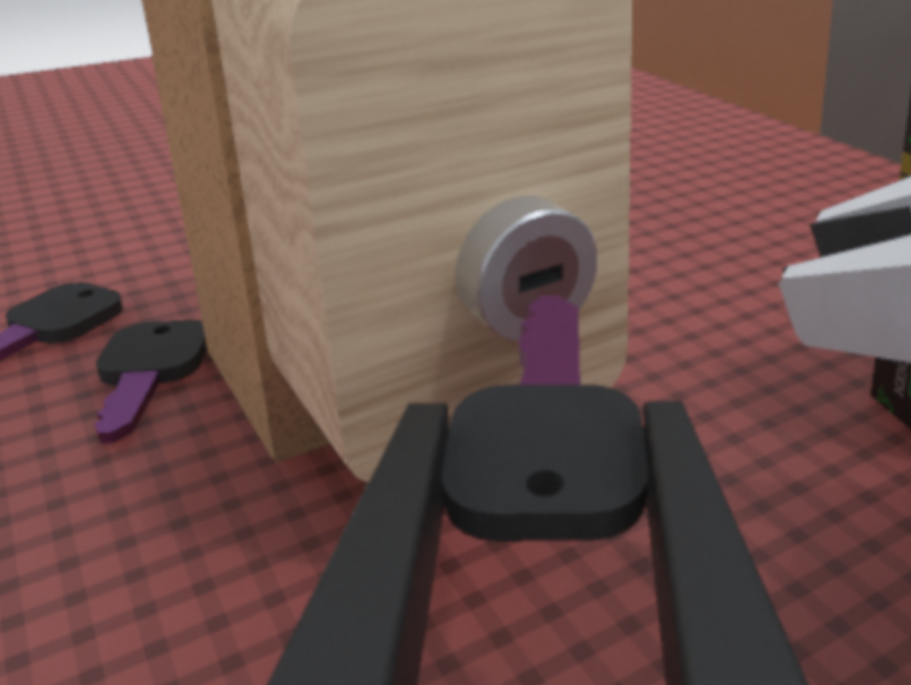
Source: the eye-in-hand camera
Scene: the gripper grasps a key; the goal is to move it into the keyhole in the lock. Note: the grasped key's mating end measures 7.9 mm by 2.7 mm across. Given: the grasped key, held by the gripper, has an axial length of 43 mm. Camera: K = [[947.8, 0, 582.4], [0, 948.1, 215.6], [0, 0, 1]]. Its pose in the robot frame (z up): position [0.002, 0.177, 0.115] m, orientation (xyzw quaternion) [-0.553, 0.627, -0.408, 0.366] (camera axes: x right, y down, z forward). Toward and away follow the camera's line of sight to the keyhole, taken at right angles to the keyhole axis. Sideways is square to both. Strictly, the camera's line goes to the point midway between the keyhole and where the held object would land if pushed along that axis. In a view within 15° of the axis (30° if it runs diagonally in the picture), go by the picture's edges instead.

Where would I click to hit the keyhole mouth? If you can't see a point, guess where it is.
(541, 278)
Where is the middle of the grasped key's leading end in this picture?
(549, 304)
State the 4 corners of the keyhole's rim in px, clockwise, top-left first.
(518, 276), (563, 262), (563, 279), (518, 293)
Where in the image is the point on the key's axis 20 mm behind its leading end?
(547, 389)
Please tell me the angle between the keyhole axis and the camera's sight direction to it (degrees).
40
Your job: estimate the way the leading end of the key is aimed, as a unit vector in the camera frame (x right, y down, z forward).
[-0.02, -0.43, 0.90]
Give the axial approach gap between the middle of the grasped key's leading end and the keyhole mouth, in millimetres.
11
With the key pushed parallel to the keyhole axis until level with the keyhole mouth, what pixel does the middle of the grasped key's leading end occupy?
(509, 274)
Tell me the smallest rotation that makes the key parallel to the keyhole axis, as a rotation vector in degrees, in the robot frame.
[-1, 2, 33]
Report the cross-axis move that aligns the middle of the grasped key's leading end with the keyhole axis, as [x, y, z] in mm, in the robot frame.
[2.5, -4.9, -2.3]
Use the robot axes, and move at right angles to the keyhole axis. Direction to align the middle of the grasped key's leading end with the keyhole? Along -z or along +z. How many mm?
2 mm -z
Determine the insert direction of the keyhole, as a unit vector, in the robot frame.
[0.89, 0.46, 0.00]
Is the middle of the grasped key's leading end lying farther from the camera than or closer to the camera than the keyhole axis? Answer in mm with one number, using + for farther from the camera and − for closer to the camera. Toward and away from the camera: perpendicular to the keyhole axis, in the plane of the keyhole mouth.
-5
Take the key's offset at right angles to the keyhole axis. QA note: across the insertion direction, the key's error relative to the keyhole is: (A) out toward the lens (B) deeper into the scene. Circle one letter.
A
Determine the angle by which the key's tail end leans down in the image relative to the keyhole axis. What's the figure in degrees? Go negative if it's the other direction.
25
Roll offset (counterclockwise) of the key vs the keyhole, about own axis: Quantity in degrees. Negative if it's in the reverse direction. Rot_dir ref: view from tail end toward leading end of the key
0
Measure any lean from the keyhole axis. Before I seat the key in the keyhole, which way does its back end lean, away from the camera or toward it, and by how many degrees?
Toward the camera, by 23 degrees.
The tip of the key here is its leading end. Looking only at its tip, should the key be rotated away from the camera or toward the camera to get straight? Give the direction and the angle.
Toward the camera, 23°
